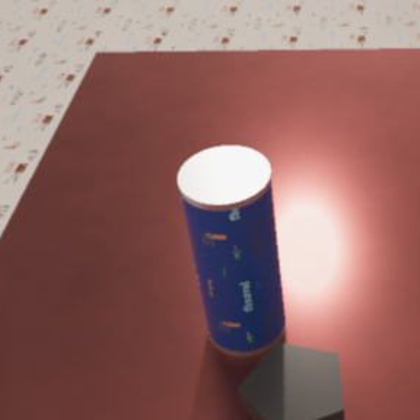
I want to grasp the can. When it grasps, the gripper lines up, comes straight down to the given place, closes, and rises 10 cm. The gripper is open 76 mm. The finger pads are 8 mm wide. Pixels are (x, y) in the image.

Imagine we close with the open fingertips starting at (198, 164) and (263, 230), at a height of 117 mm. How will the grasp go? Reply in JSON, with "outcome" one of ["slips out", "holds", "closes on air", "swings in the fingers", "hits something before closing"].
{"outcome": "holds"}
